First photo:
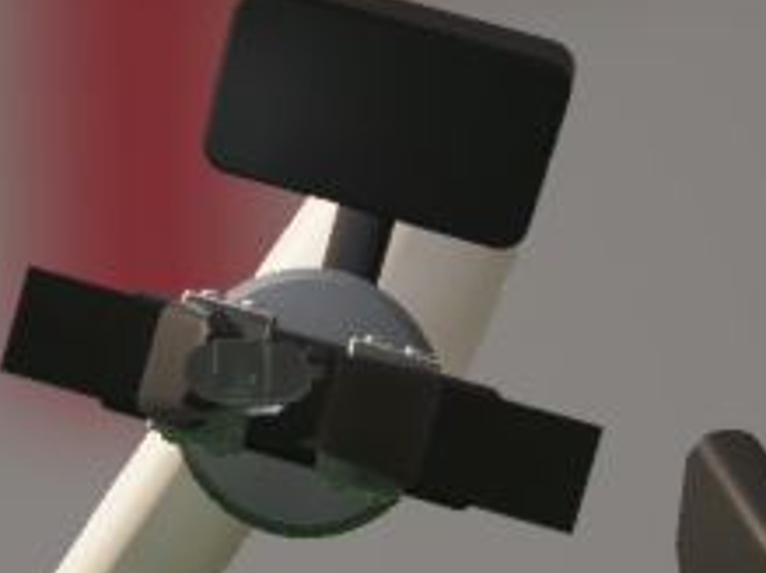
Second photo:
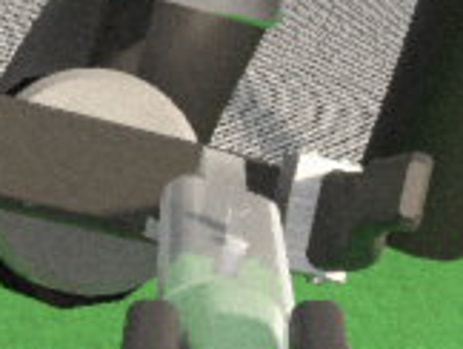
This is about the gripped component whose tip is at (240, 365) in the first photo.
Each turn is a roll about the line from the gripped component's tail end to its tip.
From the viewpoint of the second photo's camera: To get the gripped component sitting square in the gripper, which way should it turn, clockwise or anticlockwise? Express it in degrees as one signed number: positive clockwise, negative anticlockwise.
-17

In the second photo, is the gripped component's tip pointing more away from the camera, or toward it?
Away

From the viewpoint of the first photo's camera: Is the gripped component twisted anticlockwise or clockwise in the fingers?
Anticlockwise
